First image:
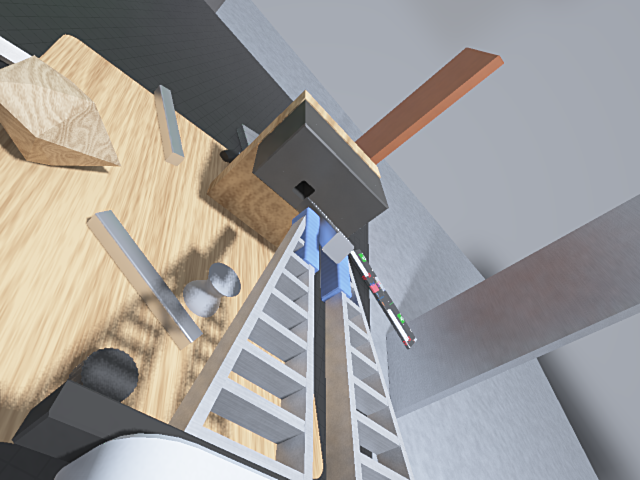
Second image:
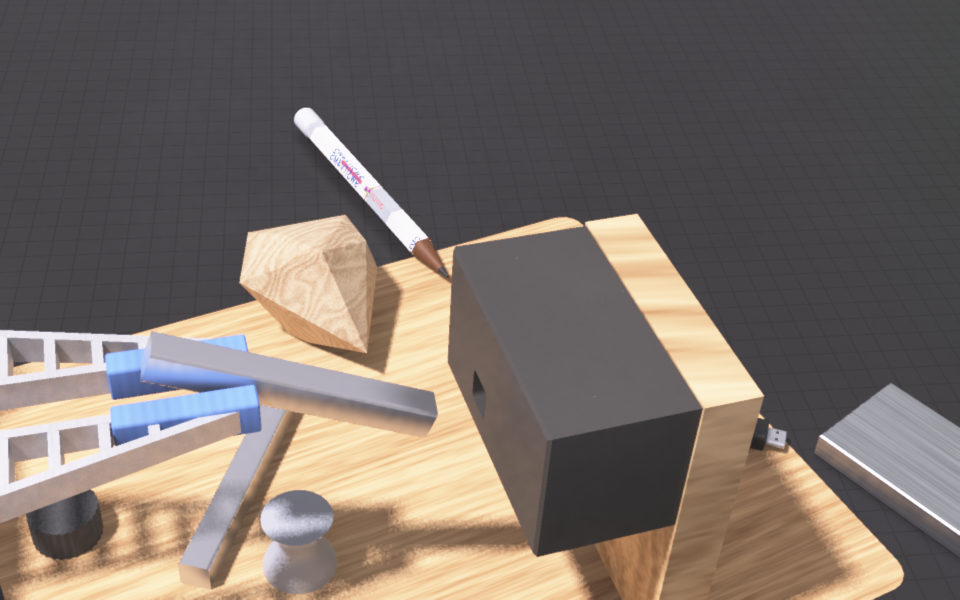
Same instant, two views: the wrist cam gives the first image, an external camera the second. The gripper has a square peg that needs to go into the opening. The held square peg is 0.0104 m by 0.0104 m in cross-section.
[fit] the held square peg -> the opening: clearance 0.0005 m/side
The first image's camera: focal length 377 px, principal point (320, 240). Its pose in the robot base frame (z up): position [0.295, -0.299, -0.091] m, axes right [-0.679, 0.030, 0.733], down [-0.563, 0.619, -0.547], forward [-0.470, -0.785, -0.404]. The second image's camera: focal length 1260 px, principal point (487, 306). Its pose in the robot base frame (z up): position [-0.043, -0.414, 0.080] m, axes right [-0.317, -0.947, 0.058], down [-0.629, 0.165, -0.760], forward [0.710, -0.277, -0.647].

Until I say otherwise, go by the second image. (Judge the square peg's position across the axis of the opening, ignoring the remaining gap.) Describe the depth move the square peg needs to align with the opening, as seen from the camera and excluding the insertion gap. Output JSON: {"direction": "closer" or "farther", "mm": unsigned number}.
{"direction": "farther", "mm": 2.2}
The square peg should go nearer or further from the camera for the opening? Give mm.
Further, 2.2 mm.
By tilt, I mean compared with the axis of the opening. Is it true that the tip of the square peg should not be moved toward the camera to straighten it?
No
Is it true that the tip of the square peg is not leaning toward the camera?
Yes
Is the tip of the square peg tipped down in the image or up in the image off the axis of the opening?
down
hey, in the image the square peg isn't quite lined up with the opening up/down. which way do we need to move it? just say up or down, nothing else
up
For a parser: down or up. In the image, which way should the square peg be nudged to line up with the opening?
up
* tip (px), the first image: (307, 208)
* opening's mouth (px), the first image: (303, 190)
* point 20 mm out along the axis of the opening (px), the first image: (303, 207)
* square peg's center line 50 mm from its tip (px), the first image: (323, 228)
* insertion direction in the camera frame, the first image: [-0.03, -0.62, 0.78]
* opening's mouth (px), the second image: (479, 394)
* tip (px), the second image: (429, 414)
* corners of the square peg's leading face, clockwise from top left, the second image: (433, 390), (438, 415), (424, 439), (420, 414)
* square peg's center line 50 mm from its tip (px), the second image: (262, 380)
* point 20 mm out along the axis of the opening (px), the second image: (413, 407)
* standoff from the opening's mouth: 16.5 mm
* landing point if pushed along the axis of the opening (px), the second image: (483, 404)
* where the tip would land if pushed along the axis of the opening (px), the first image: (307, 194)
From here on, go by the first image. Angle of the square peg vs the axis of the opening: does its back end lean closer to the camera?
yes
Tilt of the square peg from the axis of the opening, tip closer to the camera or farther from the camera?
farther
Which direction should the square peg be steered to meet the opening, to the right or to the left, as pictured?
It should be steered to the left.
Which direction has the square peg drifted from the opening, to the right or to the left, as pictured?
It has drifted to the right.
